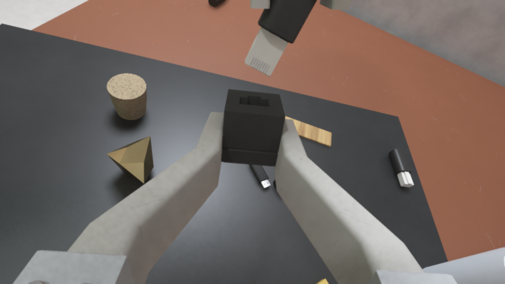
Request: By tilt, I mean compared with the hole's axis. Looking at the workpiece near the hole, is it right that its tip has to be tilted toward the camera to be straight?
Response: No

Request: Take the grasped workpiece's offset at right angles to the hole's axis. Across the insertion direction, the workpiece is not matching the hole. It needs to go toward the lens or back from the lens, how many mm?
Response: Toward the lens, 9.1 mm.

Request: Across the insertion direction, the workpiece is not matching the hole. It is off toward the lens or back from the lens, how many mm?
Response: Back from the lens, 9.1 mm.

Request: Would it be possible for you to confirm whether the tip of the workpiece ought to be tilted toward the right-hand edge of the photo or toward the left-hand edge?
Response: It ought to be tilted toward the right-hand edge.

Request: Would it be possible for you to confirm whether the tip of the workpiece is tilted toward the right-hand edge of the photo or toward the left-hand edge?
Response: It is tilted toward the left-hand edge.

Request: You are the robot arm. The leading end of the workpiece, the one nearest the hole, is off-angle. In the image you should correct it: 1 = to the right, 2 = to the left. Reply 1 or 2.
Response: 1

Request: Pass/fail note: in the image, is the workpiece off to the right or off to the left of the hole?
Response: Off to the left
